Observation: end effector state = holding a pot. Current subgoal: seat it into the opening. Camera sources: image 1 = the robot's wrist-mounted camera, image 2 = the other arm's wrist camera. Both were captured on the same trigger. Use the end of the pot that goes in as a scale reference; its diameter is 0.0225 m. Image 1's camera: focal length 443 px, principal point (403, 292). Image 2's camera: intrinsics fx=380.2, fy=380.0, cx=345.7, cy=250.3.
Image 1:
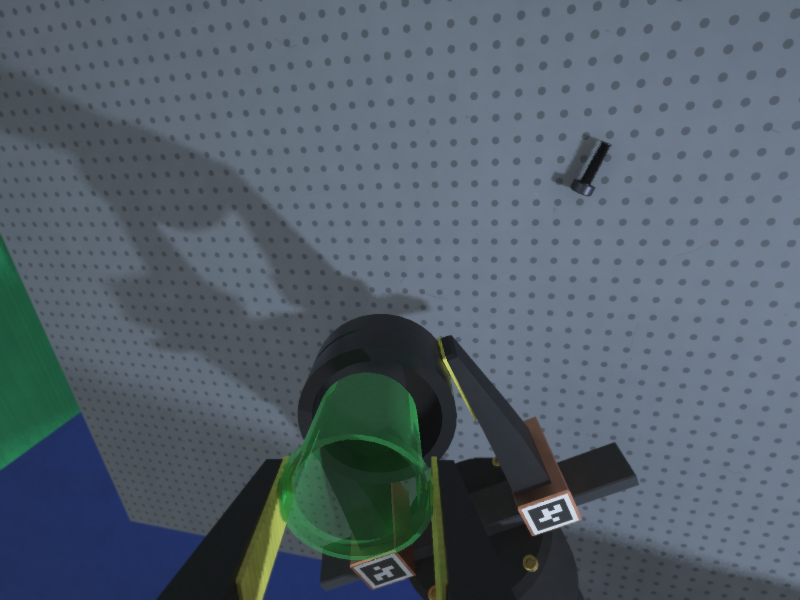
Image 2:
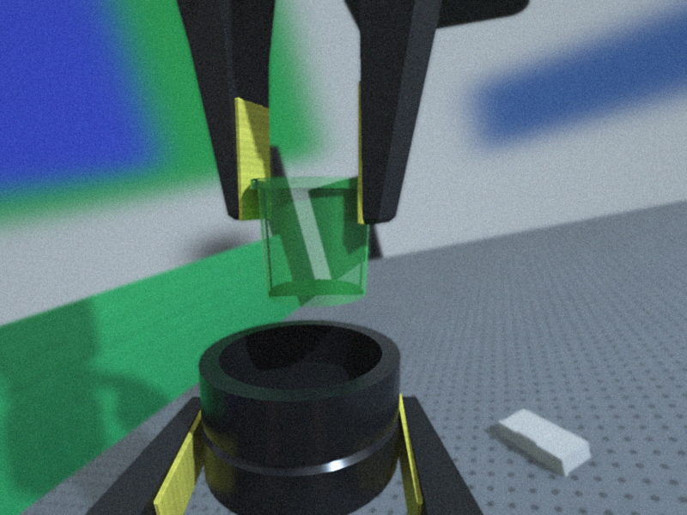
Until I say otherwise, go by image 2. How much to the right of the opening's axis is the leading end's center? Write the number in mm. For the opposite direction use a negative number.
3.2
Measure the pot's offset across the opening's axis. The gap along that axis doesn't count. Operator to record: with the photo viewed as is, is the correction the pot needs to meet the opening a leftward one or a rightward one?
Leftward
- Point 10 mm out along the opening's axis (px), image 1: (374, 444)
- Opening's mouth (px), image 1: (377, 419)
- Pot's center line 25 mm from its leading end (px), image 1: (355, 499)
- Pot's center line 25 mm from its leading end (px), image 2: (315, 182)
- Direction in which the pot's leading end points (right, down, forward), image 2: [0.00, 0.99, 0.14]
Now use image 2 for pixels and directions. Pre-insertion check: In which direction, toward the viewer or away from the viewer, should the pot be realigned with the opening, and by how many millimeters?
Toward the viewer, 7.7 mm
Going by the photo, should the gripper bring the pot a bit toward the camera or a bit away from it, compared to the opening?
A bit toward the camera, 7.7 mm.
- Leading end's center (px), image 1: (368, 415)
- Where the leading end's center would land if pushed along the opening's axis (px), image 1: (371, 391)
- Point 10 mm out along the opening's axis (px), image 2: (301, 304)
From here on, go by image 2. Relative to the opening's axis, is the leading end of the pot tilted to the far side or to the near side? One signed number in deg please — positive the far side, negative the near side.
0
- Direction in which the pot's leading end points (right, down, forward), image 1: [0.01, -0.33, 0.95]
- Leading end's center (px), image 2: (316, 292)
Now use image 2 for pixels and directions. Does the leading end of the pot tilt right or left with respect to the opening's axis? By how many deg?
0°
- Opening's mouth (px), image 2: (302, 350)
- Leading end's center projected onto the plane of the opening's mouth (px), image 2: (316, 336)
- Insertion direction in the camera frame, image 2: [0.00, 0.99, 0.13]
